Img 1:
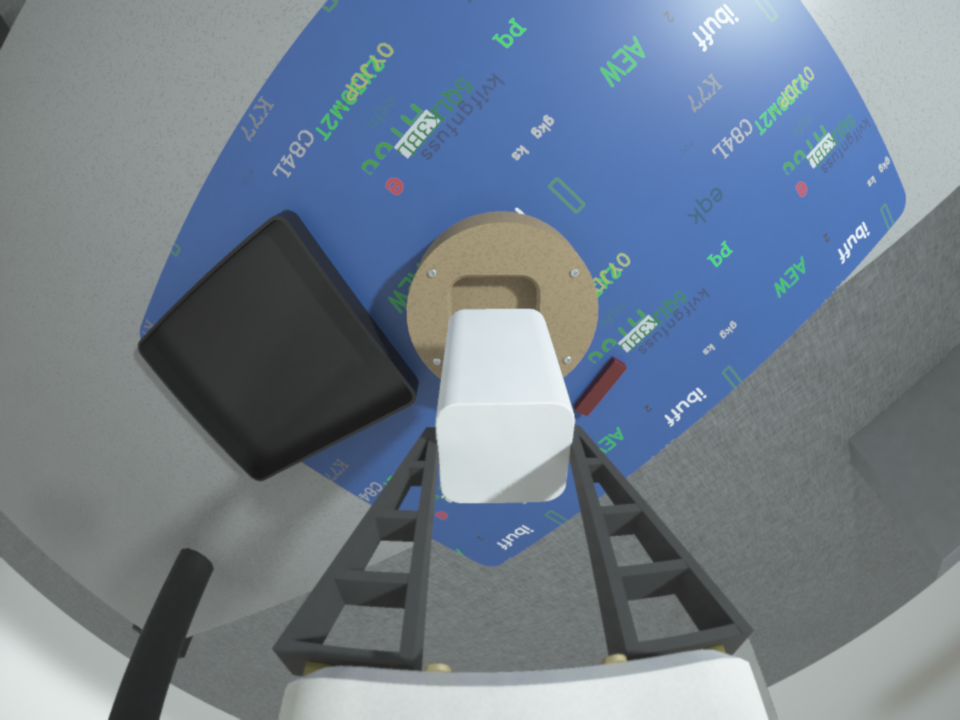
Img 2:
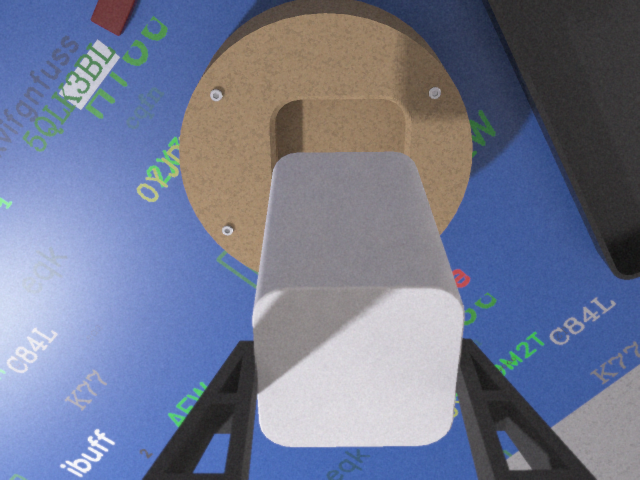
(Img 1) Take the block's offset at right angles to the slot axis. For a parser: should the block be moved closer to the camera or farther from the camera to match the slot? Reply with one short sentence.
It should be moved farther from the camera.

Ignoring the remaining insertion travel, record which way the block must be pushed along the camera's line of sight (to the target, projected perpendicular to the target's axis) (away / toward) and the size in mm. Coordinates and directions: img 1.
Away, 1 mm

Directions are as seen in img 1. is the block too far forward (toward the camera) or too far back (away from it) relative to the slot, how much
too far forward, 1 mm
